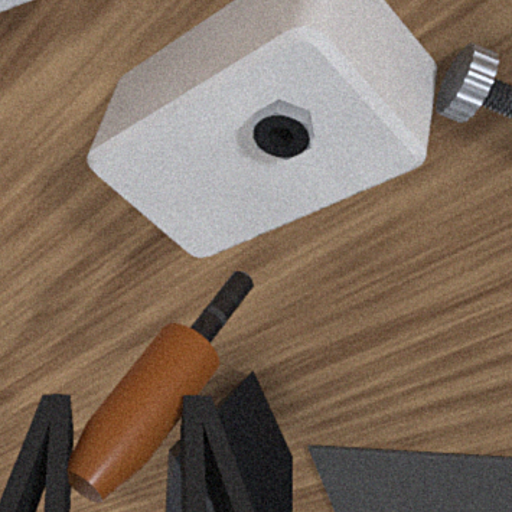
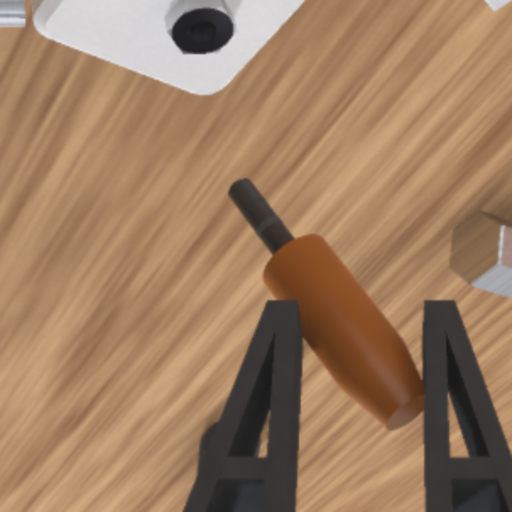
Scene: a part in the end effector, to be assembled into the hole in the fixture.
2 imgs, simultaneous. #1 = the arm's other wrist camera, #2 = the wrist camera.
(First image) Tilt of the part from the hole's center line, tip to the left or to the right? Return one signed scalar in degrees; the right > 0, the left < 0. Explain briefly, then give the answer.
Tip at (244, 277)
30 mm back along its center line: (121, 437)
If it were straight, that would be at (196, 467)
The difference has a component of 80.7 px to the left
At about 8.08 px/mm, that's 80.7 / 8.08 = 10.0 mm
Its rear end leans asin(10.0 / 30) = 19° that way, so its tip points to the right
So: 19

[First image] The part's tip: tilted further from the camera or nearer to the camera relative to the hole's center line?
nearer
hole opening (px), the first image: (281, 136)
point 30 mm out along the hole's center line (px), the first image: (242, 286)
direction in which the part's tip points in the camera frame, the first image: [0.56, -0.69, 0.46]
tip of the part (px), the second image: (237, 185)
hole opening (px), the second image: (202, 31)
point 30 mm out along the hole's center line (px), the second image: (240, 195)
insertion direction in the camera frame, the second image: [-0.25, -0.79, 0.55]
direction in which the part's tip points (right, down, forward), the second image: [-0.56, -0.67, 0.48]
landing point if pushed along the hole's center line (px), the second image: (202, 31)
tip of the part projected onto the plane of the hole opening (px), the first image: (281, 136)

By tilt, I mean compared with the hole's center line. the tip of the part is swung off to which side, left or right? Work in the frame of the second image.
left

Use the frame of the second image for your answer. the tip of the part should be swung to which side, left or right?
right
